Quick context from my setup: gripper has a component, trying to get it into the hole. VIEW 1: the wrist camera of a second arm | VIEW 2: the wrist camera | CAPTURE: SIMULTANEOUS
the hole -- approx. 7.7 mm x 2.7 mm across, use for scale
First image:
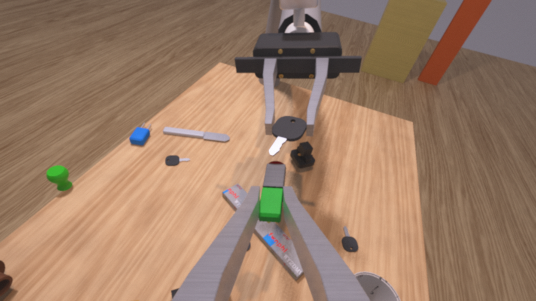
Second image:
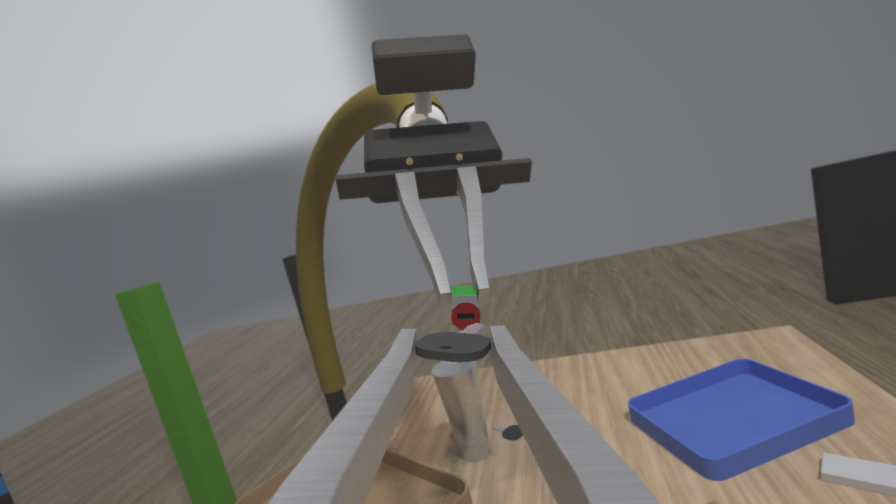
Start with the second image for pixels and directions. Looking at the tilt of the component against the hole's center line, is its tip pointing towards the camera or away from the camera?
away

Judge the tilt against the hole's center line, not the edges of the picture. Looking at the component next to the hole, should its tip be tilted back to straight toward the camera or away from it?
Its tip should be tilted back toward the camera.

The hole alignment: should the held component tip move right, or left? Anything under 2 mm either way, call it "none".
left

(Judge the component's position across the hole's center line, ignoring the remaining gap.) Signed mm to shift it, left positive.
4.6 mm
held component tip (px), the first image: x=271, y=155
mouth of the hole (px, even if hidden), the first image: x=276, y=167
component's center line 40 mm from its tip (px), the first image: x=294, y=120
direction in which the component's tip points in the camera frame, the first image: [-0.45, 0.68, -0.58]
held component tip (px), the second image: x=478, y=325
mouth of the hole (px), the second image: x=465, y=316
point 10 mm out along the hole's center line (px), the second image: x=466, y=324
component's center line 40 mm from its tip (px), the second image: x=444, y=353
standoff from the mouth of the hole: 12.0 mm
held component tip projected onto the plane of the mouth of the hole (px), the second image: x=476, y=316
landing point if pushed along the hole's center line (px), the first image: x=269, y=167

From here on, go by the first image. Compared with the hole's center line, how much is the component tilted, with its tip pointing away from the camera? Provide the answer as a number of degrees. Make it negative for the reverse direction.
9

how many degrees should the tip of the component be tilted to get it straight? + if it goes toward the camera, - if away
+9°
